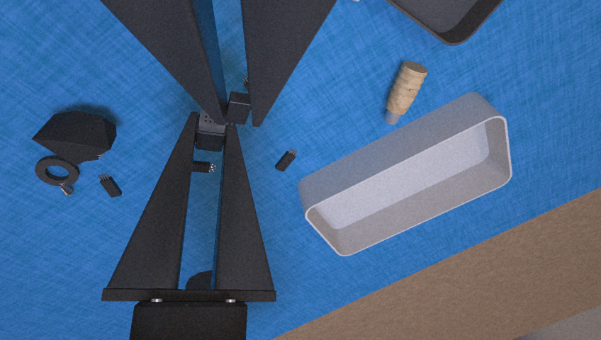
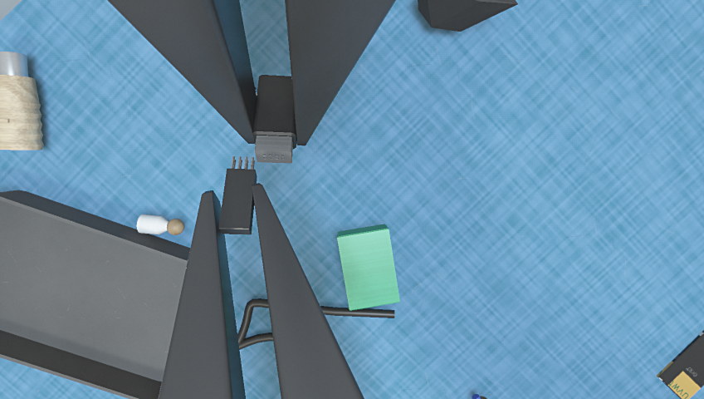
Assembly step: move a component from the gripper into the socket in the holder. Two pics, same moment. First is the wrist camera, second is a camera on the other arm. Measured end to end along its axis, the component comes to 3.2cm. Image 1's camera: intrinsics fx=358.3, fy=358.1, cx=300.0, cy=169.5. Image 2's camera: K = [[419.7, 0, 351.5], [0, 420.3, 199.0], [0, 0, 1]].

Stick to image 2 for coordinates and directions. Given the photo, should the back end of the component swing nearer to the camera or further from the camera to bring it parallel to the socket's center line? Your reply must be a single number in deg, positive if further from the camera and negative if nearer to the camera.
0.2
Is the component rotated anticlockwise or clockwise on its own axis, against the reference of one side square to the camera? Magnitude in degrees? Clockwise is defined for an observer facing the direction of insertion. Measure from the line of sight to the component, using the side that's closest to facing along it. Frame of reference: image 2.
11.4° anticlockwise
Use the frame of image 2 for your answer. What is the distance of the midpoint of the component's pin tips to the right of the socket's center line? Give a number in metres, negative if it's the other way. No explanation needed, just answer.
-0.012
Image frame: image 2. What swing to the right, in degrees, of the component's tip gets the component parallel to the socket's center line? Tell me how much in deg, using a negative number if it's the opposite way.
-0.2
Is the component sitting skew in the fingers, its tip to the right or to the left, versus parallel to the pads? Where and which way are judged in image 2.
right
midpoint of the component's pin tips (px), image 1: (233, 123)
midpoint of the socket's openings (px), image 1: (212, 119)
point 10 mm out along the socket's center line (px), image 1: (214, 112)
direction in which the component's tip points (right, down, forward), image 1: [-0.29, 0.27, 0.92]
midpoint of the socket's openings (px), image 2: (273, 157)
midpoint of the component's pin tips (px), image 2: (243, 158)
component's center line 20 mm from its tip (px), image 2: (238, 203)
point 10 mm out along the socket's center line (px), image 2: (272, 178)
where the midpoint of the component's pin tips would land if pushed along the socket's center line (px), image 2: (244, 154)
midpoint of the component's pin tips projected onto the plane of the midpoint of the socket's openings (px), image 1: (233, 124)
